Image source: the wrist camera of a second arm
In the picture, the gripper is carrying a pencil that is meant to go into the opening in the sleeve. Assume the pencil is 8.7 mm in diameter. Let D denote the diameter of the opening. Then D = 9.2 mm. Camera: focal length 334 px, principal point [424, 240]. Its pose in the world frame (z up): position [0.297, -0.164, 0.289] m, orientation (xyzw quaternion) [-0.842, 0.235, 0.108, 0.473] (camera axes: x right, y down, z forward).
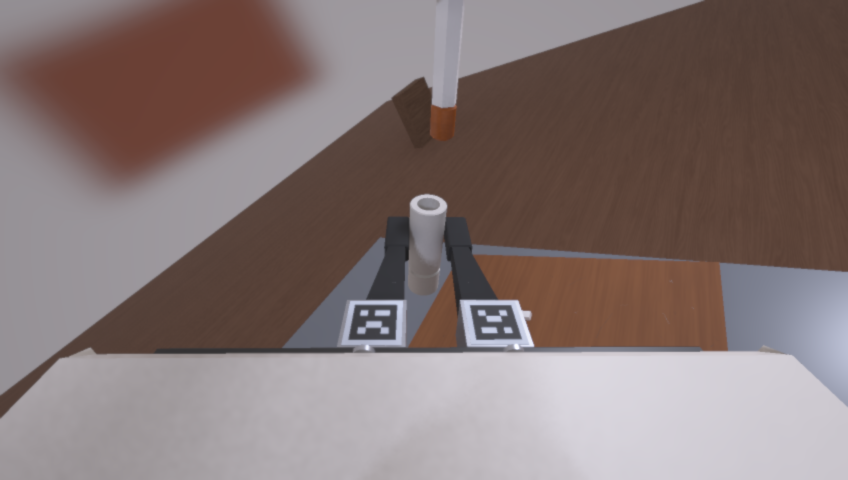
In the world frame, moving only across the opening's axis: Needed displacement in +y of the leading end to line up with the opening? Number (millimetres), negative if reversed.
-4.6
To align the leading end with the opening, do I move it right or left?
left
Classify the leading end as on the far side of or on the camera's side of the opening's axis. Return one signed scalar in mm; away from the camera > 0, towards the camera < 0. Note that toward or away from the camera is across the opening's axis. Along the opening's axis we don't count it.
+6.2
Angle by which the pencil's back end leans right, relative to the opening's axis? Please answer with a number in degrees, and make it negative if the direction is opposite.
-1
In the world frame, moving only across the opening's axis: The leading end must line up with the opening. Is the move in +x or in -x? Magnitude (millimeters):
-x, 5.0 mm
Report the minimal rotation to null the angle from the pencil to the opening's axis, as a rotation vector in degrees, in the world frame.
[-1, 2, 1]
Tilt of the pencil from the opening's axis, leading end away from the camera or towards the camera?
away
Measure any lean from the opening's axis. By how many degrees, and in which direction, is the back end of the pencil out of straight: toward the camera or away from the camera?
2°, toward the camera
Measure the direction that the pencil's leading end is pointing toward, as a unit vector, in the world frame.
[-0.37, 0.24, -0.90]
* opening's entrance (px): [428, 204]
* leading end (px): [441, 136]
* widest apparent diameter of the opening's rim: 23 px
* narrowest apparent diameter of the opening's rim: 13 px
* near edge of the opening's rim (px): [427, 210]
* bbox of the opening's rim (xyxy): [417, 197, 440, 210]
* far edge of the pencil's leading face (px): [442, 133]
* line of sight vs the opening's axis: 56 deg
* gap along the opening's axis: 25.3 mm
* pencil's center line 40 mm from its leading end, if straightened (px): [453, 2]
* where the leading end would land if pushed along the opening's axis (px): [436, 196]
